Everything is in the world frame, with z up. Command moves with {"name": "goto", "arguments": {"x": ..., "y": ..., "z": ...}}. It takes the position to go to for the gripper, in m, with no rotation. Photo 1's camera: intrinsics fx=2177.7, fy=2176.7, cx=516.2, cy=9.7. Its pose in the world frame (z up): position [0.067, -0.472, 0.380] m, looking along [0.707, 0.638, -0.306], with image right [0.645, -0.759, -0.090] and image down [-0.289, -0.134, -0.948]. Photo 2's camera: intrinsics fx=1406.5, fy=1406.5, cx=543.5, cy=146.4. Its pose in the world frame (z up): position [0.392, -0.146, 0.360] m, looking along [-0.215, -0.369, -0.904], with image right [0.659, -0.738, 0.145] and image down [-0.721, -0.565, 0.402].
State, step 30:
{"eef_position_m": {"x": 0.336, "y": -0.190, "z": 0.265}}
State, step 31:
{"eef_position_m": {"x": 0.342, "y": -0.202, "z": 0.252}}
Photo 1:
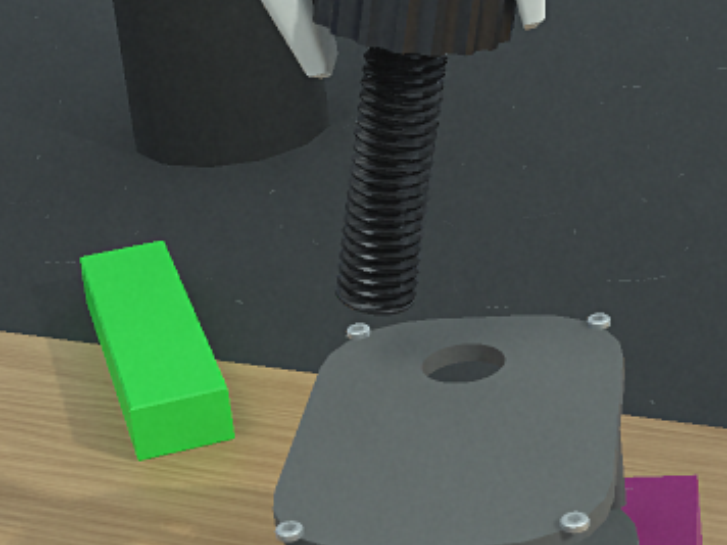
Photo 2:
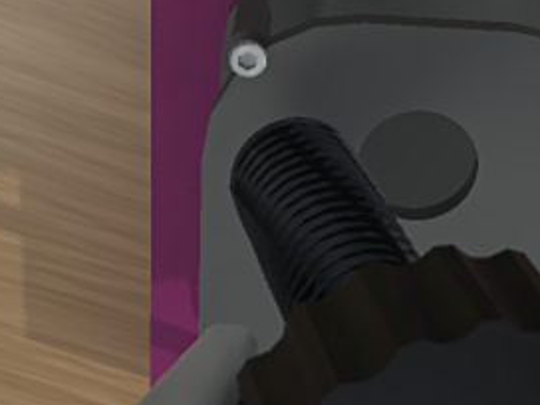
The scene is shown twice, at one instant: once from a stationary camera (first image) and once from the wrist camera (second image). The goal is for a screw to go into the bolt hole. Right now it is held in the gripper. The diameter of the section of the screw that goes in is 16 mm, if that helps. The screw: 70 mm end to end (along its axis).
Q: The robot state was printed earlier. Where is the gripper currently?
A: {"x": 0.342, "y": -0.202, "z": 0.252}
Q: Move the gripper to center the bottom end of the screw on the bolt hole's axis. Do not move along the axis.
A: {"name": "goto", "arguments": {"x": 0.348, "y": -0.218, "z": 0.252}}
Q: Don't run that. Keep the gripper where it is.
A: {"name": "goto", "arguments": {"x": 0.342, "y": -0.202, "z": 0.252}}
